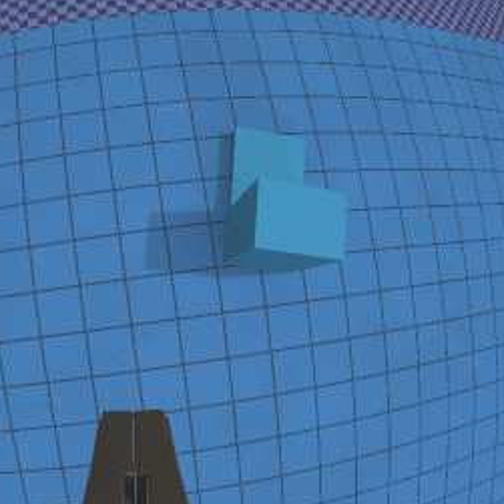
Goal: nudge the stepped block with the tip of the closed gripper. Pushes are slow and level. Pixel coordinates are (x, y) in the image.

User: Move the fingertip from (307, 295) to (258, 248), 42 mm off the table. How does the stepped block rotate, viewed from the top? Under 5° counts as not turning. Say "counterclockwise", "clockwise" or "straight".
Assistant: clockwise
